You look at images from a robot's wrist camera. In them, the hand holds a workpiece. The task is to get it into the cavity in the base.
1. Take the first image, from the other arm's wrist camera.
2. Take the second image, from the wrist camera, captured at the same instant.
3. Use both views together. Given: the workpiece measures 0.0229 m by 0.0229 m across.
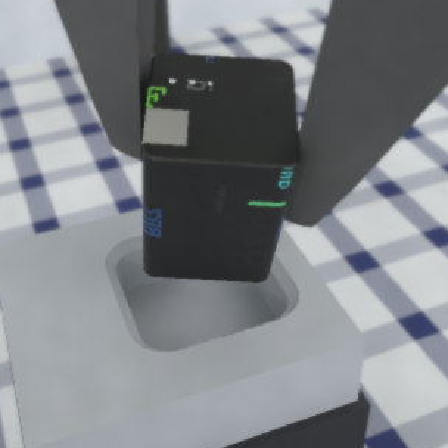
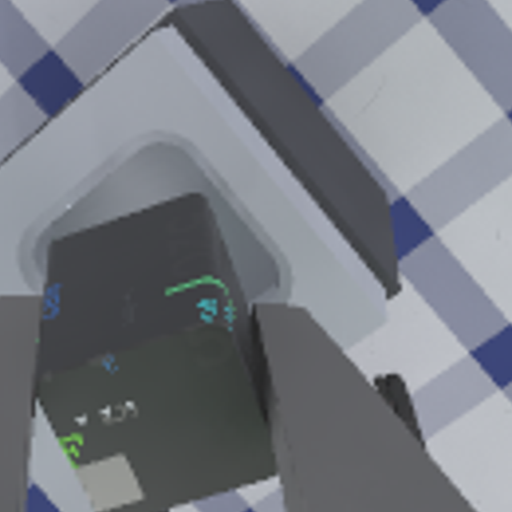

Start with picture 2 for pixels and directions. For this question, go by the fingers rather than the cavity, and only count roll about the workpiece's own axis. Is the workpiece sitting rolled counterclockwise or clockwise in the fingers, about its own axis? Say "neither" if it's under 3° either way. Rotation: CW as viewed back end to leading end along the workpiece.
Counterclockwise
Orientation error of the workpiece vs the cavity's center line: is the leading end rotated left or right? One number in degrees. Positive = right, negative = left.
-12
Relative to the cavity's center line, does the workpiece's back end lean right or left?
Right
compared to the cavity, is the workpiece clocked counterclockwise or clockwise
clockwise
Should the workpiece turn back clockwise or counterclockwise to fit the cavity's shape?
counterclockwise
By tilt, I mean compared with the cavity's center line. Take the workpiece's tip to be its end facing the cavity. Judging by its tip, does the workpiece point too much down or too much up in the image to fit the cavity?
up
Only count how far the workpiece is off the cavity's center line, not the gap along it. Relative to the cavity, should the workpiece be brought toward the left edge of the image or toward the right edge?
It should be brought toward the left edge.
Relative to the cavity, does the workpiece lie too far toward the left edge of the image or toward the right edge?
It lies too far toward the right edge.
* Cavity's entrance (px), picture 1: (198, 275)
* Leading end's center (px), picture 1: (207, 228)
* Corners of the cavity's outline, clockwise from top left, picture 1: (108, 249), (239, 216), (298, 305), (147, 351)
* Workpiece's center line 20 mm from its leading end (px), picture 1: (215, 160)
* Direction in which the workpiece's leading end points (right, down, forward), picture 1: [-0.07, 0.60, 0.80]
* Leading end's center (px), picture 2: (151, 285)
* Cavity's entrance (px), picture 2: (152, 270)
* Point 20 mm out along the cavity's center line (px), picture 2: (126, 309)
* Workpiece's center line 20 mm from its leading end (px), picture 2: (157, 365)
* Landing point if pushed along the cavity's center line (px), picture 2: (165, 263)
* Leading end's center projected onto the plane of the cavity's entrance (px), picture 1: (209, 274)
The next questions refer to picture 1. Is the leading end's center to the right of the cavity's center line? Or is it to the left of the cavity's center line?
Right
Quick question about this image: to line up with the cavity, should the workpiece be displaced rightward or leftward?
It should be displaced leftward.
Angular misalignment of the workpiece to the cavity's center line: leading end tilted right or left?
Left
